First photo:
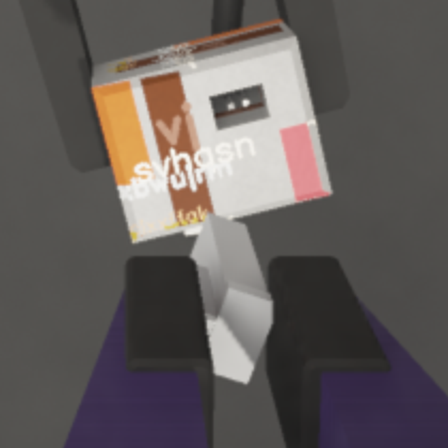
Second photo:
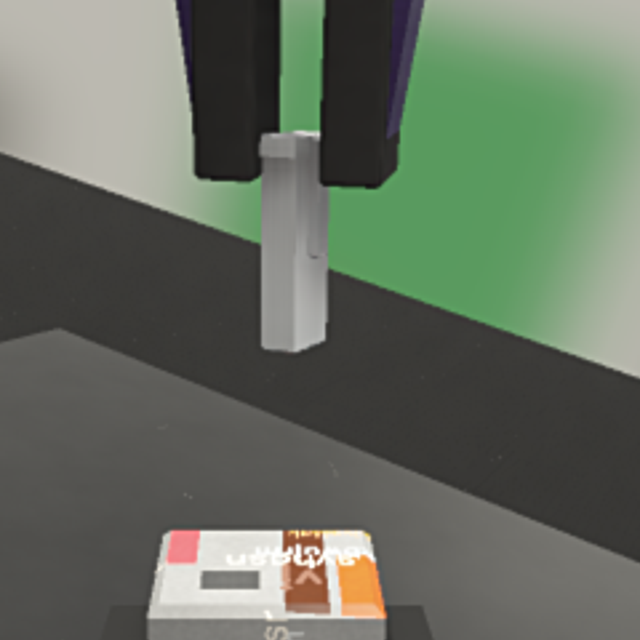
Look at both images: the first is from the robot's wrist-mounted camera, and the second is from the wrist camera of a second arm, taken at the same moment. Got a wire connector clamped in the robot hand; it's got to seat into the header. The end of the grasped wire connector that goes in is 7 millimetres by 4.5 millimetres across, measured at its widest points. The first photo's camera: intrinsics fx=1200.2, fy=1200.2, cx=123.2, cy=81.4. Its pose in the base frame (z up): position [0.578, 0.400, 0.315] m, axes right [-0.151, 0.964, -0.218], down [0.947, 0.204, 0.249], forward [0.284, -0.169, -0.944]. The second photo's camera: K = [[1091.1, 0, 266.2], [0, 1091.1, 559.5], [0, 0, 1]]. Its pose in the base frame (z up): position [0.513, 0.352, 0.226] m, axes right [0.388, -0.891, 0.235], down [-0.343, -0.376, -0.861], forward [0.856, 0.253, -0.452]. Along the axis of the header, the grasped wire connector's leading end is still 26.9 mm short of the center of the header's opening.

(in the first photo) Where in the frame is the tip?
(215, 245)

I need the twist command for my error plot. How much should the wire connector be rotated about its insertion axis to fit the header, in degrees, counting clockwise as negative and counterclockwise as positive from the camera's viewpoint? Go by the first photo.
-56°

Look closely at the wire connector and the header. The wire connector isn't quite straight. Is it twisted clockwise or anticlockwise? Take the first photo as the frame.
anticlockwise

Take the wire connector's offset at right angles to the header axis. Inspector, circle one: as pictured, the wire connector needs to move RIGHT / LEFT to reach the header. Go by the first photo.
Right

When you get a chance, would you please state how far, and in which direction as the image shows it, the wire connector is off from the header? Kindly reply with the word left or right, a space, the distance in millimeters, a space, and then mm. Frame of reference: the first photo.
left 8.3 mm

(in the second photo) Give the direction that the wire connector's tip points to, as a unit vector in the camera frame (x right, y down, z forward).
[0.00, 0.90, 0.43]

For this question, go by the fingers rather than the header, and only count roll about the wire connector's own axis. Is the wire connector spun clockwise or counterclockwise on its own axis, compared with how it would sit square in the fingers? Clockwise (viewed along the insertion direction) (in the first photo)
Clockwise

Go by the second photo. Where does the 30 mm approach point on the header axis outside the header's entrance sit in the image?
(225, 338)

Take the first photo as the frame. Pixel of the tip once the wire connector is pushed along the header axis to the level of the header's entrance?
(197, 176)

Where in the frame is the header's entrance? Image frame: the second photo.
(230, 580)

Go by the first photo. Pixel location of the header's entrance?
(239, 107)

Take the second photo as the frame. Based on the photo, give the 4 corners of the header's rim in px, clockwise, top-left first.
(201, 570), (260, 570), (259, 589), (199, 589)

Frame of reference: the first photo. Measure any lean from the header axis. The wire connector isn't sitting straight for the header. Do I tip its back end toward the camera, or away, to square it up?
Toward

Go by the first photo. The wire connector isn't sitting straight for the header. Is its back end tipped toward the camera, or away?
Away

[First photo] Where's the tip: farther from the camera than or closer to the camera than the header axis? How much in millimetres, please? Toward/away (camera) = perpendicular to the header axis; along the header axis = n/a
7.2 mm farther

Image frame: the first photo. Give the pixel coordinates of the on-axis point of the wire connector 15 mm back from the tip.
(229, 300)

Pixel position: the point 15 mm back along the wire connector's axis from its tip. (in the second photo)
(295, 212)

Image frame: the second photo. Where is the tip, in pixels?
(293, 345)

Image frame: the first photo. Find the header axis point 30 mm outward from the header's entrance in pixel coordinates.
(269, 170)

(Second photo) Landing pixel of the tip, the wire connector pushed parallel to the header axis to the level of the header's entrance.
(291, 551)

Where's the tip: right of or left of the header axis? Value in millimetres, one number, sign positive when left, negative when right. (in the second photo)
-7.7

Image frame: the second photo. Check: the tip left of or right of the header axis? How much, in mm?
7.7 mm right
